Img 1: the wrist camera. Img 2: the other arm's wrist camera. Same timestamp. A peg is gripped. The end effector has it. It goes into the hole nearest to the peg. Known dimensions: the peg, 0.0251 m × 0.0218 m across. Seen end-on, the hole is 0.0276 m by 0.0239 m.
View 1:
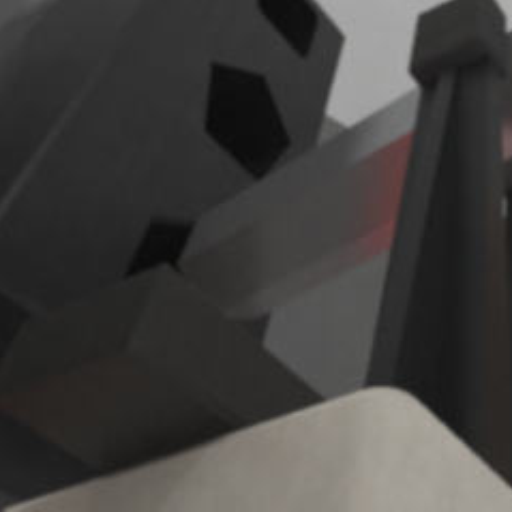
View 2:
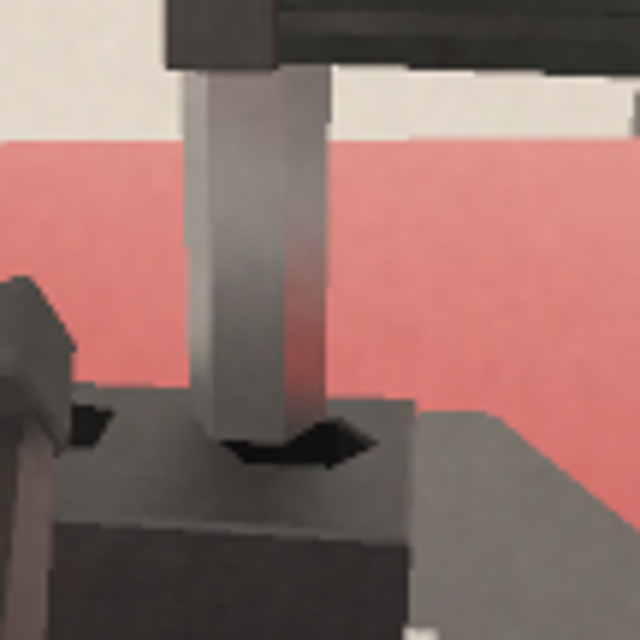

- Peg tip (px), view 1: (226, 268)
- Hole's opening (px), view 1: (183, 281)
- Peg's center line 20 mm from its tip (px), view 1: (293, 230)
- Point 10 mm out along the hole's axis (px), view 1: (222, 265)
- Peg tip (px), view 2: (256, 414)
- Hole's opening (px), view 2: (294, 439)
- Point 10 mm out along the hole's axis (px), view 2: (296, 387)
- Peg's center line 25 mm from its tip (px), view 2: (256, 289)
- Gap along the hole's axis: 1.6 mm
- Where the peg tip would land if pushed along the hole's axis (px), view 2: (256, 421)
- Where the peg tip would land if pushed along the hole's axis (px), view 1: (221, 270)

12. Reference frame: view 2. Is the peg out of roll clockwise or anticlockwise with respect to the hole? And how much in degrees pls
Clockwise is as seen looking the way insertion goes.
2 degrees clockwise

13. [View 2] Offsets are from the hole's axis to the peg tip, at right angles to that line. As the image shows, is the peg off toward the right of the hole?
No

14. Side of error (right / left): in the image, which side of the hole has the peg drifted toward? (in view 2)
Left

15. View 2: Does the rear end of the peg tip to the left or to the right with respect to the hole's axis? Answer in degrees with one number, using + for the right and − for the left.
-1

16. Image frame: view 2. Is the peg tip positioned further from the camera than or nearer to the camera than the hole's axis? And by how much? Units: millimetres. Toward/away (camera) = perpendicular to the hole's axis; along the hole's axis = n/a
8.8 mm further

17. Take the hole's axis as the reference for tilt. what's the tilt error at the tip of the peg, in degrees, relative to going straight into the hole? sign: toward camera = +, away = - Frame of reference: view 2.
-7°

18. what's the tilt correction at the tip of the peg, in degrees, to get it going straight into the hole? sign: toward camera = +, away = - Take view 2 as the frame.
+7°
